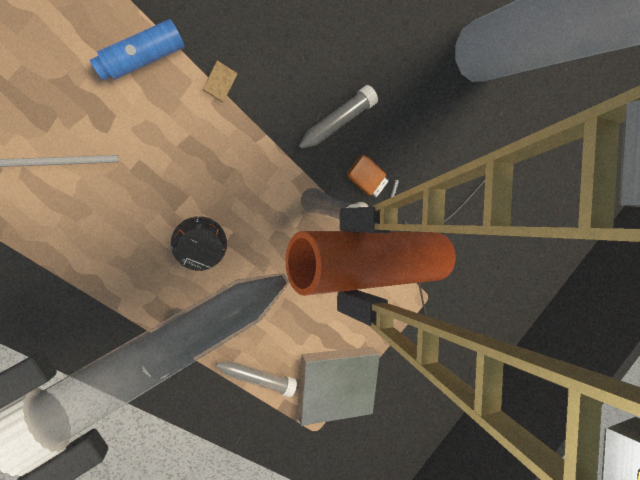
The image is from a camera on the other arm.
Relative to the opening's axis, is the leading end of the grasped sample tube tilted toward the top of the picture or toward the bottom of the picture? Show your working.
Leading end at (286, 278)
50 mm back along its center line: (163, 350)
If it were straight, that would be at (144, 289)
The difference has a component of 68.9 px toward the bottom of the picture
At about 3.08 px/mm, that's 68.9 / 3.08 = 22.4 mm
Its rear end leans asin(22.4 / 50) = 27° that way, so its leading end points toward the top of the picture
Answer: Up
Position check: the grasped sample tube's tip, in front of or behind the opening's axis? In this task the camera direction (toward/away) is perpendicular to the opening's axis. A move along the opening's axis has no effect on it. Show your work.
Leading end at (286, 278), opening at (301, 263)
Gap along the axis ≈ 1.7 mm
Pushed straight in, it lands at (289, 277)
Its miss has a component of 12.3 px away from the viewer
Scale that way ≈ 1.4 px/mm
Offset = 12.3 / 1.4 = 8.8 mm
Answer: Behind
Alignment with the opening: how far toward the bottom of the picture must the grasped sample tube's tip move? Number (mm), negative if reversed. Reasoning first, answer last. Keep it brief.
Leading end at (286, 278), opening at (301, 263)
Gap along the axis ≈ 1.7 mm
Pushed straight in, it lands at (289, 277)
Its miss has a component of 13.7 px toward the bottom of the picture
Scale that way ≈ 2.64 px/mm
Offset = 13.7 / 2.64 = 5.2 mm
Answer: -5.2
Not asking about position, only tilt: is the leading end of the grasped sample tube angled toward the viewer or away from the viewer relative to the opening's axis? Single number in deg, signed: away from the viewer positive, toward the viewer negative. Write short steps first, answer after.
If it were straight, the grasped sample tube would be seen about 60° from end-on
It's seen about 83° from end-on
Its rear end leans 83 - 60 = 23° away from the viewer, so its leading end points toward the viewer
Answer: -23
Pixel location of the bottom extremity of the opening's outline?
(302, 288)
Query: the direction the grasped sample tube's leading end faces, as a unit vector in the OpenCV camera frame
[0.84, -0.48, 0.25]
